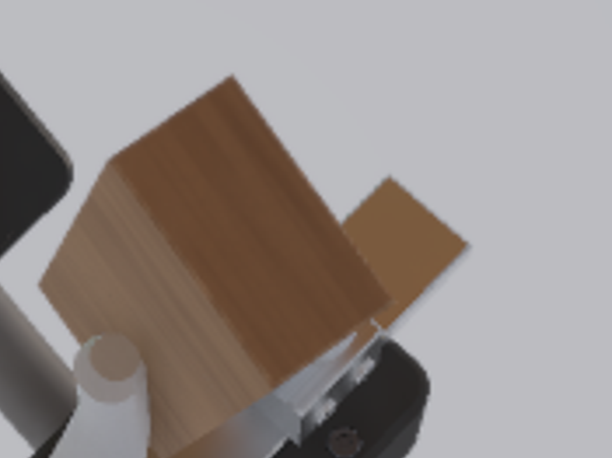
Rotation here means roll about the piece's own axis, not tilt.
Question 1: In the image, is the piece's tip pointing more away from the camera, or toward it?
toward

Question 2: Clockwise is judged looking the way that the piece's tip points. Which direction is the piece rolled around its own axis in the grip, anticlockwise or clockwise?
anticlockwise

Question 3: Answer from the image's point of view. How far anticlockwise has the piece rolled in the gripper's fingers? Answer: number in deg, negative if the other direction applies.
-10

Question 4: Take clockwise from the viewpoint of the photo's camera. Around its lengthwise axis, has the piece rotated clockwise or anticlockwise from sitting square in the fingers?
clockwise
